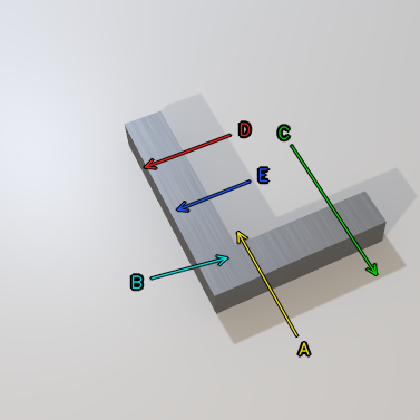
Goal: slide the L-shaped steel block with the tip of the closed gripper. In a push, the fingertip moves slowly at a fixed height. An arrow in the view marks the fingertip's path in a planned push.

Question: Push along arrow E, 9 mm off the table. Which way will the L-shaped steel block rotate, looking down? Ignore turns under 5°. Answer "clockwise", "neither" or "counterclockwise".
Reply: counterclockwise
